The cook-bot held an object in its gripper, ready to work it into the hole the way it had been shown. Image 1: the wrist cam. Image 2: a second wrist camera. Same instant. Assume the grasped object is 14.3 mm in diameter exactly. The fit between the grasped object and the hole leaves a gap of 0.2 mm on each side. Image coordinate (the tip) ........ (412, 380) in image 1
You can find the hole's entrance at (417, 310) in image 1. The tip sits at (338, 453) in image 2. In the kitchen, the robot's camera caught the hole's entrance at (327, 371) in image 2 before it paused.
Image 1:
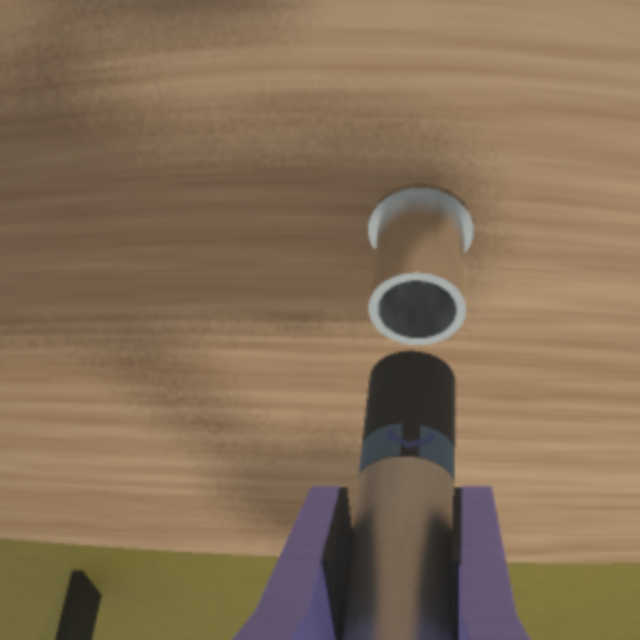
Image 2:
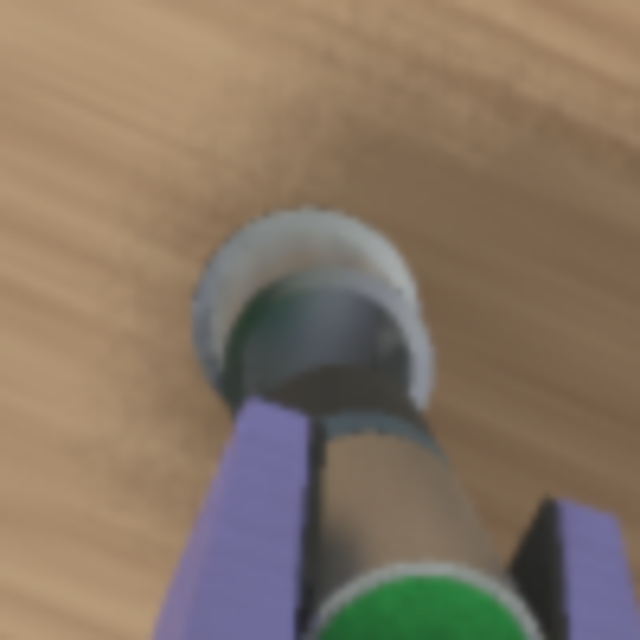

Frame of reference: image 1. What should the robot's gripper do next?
Move the object 0.0027 m further from the camera. Then slide it straight in.
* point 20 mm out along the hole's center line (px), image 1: (414, 390)
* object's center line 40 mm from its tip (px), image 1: (400, 598)
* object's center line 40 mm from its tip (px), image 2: (399, 627)
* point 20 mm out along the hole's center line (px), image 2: (348, 419)
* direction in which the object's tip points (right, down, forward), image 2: [-0.13, -0.26, 0.96]
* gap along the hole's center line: 0.0201 m
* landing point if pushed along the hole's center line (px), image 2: (317, 401)
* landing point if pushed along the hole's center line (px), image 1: (415, 299)
